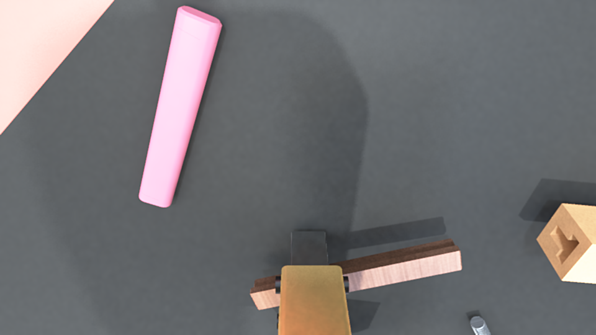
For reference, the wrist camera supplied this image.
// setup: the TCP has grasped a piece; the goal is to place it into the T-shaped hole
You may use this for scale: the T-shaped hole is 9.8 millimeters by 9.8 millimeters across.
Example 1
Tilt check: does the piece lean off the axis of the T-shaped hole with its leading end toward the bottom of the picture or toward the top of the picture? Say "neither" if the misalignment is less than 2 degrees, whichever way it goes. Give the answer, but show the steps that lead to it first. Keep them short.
Leading end at (456, 250)
50 mm back along its center line: (312, 280)
If it were straight, that would be at (308, 237)
The difference has a component of 44.4 px toward the bottom of the picture
At about 2.98 px/mm, that's 44.4 / 2.98 = 14.9 mm
Its tail end leans asin(14.9 / 50) = 17° that way, so its leading end points toward the top of the picture
So: up

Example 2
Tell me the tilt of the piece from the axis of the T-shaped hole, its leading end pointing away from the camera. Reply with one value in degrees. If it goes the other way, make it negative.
-14

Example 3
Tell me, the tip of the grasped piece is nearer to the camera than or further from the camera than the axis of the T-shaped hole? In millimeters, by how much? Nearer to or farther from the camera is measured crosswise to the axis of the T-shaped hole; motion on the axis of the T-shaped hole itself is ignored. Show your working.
Leading end at (456, 250), T-shaped hole at (561, 241)
Gap along the axis ≈ 25.1 mm
Pushed straight in, it lands at (529, 257)
Its miss has a component of 32.4 px further from the camera
Scale that way ≈ 2.15 px/mm
Offset = 32.4 / 2.15 = 15.1 mm
So: further, 15.1 mm

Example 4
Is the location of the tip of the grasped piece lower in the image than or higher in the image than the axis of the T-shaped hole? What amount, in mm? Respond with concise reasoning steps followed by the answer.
Leading end at (456, 250), T-shaped hole at (561, 241)
Gap along the axis ≈ 25.1 mm
Pushed straight in, it lands at (529, 257)
Its miss has a component of 18.3 px toward the bottom of the picture
Scale that way ≈ 3.17 px/mm
Offset = 18.3 / 3.17 = 5.8 mm
So: lower, 5.8 mm

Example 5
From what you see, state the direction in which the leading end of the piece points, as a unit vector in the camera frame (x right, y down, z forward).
[0.96, -0.24, -0.15]

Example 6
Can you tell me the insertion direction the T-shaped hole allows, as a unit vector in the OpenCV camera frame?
[1.00, 0.09, 0.03]

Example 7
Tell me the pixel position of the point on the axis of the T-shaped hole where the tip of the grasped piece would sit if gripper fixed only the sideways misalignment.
(480, 234)

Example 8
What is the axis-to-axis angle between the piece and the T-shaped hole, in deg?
22 degrees
